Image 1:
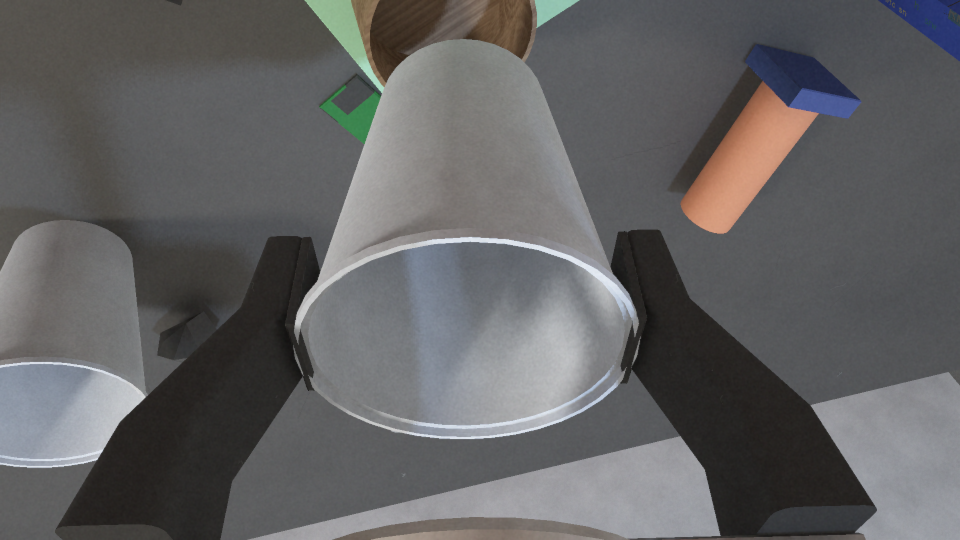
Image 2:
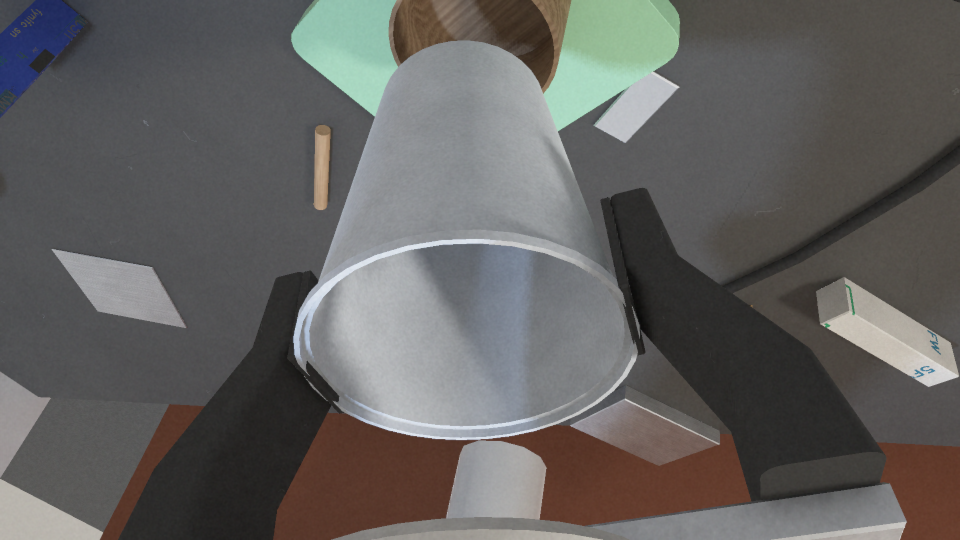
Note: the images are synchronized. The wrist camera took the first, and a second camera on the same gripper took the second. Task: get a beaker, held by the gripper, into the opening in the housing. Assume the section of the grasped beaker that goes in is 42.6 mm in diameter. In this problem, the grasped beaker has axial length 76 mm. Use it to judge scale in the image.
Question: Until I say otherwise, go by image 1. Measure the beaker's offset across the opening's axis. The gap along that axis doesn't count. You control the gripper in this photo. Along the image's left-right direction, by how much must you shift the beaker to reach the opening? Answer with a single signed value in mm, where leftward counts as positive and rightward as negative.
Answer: -6 mm

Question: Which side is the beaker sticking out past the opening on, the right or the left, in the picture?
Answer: left
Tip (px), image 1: [463, 113]
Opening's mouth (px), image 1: [453, 35]
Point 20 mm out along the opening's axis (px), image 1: [470, 72]
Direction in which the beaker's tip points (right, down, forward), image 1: [-0.03, -0.75, 0.66]
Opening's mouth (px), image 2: [472, 49]
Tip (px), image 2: [463, 114]
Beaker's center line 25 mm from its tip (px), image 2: [464, 178]
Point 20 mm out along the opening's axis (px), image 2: [458, 91]
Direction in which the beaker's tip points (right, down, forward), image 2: [-0.03, -0.75, 0.66]
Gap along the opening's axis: 34 mm
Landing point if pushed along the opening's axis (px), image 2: [487, 38]
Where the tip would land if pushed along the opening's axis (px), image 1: [434, 46]
